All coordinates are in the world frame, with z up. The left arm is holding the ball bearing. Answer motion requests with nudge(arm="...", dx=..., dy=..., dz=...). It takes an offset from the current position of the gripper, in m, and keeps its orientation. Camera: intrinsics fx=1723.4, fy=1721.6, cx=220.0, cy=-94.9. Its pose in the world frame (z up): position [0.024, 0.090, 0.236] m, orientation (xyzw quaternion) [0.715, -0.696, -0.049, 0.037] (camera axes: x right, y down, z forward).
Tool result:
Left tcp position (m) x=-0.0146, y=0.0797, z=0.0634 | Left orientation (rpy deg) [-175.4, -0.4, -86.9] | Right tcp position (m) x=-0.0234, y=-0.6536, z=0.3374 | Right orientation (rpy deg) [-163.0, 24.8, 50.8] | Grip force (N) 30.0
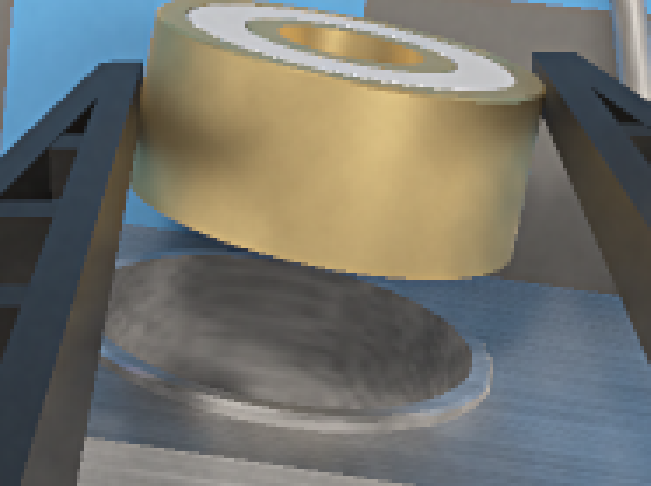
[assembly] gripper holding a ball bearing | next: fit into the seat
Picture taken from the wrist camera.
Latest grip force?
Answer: 30.0 N

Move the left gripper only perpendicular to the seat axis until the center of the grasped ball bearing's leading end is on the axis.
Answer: nudge(arm="left", dx=0.0002, dy=0.0020, dz=-0.0009)
